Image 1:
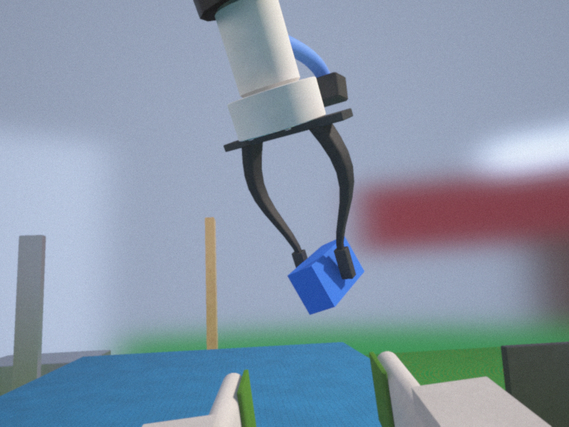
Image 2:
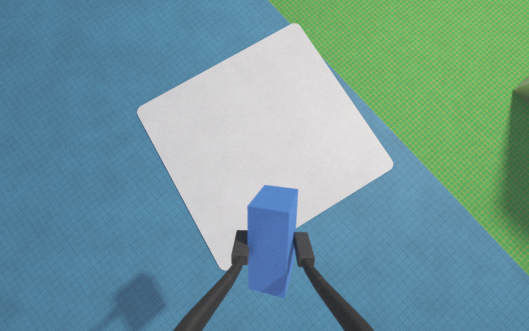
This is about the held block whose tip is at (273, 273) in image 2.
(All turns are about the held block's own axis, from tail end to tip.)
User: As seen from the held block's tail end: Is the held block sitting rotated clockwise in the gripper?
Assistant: yes
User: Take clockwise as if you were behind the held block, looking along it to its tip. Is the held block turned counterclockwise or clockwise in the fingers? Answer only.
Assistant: clockwise
